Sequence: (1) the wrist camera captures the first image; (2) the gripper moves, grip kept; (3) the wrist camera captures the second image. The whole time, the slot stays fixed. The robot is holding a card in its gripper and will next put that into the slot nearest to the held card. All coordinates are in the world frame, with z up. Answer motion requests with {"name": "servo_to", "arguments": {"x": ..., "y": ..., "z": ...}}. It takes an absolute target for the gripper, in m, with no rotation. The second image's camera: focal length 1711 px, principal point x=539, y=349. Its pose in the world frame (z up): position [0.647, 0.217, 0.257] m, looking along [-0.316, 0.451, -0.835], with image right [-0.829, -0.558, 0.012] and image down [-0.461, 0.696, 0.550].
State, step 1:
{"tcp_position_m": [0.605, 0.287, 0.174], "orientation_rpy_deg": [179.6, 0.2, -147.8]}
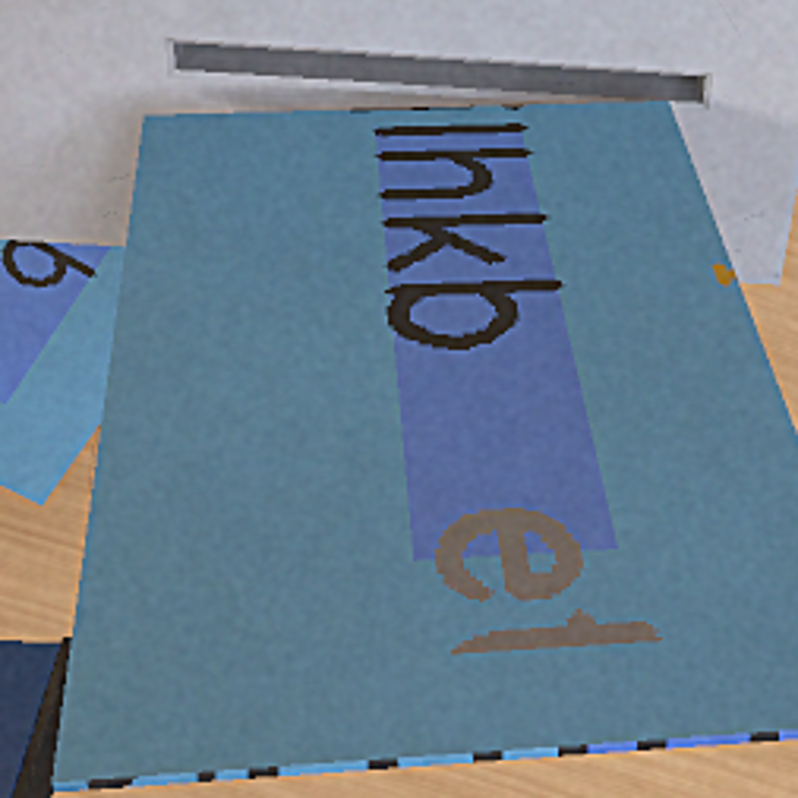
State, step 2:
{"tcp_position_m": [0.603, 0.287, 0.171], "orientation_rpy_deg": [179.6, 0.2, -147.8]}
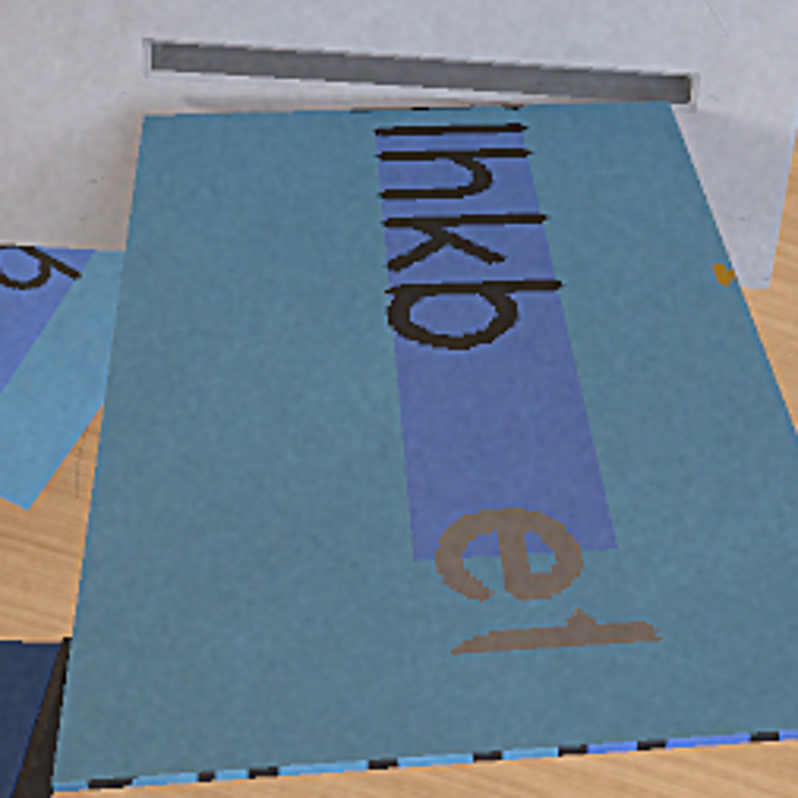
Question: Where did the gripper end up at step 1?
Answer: [0.605, 0.287, 0.174]
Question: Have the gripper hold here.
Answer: {"name": "servo_to", "arguments": {"x": 0.603, "y": 0.287, "z": 0.171}}
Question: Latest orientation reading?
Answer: [179.6, 0.2, -147.8]
